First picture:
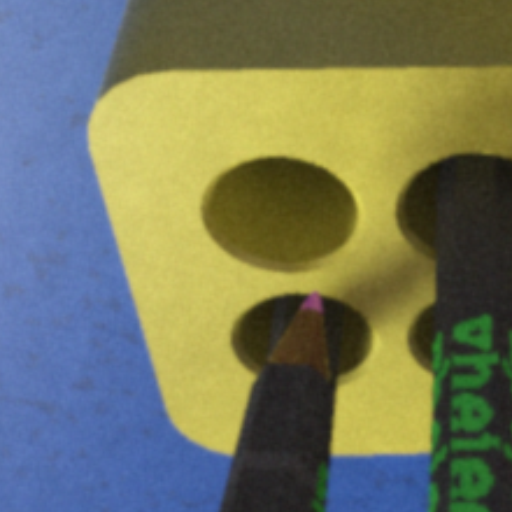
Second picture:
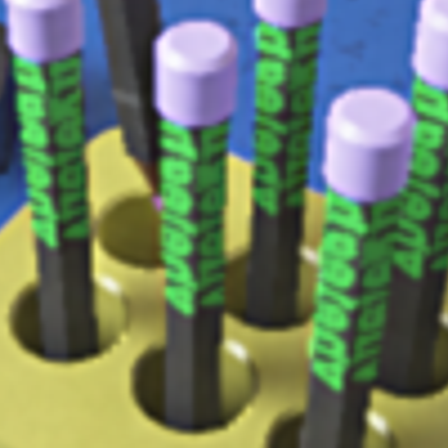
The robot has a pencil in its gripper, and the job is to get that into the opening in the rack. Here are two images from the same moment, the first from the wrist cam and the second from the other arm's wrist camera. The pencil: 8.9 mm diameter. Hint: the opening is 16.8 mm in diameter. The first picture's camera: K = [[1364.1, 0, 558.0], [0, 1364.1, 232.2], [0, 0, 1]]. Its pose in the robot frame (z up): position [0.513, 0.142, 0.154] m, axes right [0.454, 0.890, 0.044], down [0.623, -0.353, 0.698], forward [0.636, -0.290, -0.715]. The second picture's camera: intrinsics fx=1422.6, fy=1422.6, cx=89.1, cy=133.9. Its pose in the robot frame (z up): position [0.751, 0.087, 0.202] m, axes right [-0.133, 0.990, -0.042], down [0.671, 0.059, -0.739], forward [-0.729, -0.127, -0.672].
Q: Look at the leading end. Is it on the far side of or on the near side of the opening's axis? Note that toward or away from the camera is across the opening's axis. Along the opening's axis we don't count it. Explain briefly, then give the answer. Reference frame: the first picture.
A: The first picture: leading end at (315, 293), opening at (283, 216)
The second picture: leading end at (162, 206), opening at (151, 227)
Let g be the gap along the axis, d the offset away from the first picture's camera, and s the offset to the right in the first picture
s ≈ 4.6 mm
In the first picture it looks 7.9 mm out along the axis: 0.7 g + 0.72 d - 0.01 s = 7.9
In the second picture it looks 3.1 mm out along the axis: 0.69 g - 0.5 d - 0.52 s = 3.1
Solving: g = 9.4 mm, d = 1.9 mm
Answer: far side
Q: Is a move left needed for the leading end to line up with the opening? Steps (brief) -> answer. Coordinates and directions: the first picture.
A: Leading end at (315, 293), opening at (283, 216)
Gap along the axis ≈ 9.3 mm
Pushed straight in, it lands at (322, 234)
Its miss has a component of 40.7 px right
Scale that way ≈ 8.87 px/mm
Offset = 40.7 / 8.87 = 4.6 mm
Answer: yes
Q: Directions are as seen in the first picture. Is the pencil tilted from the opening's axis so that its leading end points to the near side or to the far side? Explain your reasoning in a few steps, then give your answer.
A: If it were straight, the pencil would be seen about 47° from end-on
It's seen about 51° from end-on
Its rear end leans 51 - 47 = 4° to the far side, so its leading end points to the near side
Answer: near side
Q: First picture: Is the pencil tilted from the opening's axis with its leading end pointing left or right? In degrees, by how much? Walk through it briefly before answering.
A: Leading end at (315, 293)
20 mm back along its center line: (280, 444)
If it were straight, that would be at (299, 439)
The difference has a component of 17.6 px left
At about 10.12 px/mm, that's 17.6 / 10.12 = 1.7 mm
Its rear end leans asin(1.7 / 20) = 5° that way, so its leading end points right
Answer: 5 deg right
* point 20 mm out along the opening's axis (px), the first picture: (264, 350)
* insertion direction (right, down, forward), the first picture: [-0.04, -0.70, 0.71]
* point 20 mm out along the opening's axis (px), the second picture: (149, 133)
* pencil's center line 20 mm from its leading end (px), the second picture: (145, 106)
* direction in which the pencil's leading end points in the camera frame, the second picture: [0.15, 0.74, 0.65]
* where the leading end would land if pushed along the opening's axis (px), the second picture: (162, 248)
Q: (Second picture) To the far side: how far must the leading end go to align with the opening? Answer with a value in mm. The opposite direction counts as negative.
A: 4.7
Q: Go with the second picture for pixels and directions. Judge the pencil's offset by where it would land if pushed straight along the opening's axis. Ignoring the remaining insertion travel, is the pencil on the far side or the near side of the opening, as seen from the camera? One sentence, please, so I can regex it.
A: It is on the near side.
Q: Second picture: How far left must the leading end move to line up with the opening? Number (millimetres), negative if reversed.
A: 1.7
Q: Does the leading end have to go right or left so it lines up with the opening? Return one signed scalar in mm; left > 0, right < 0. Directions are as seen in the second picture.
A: 1.7
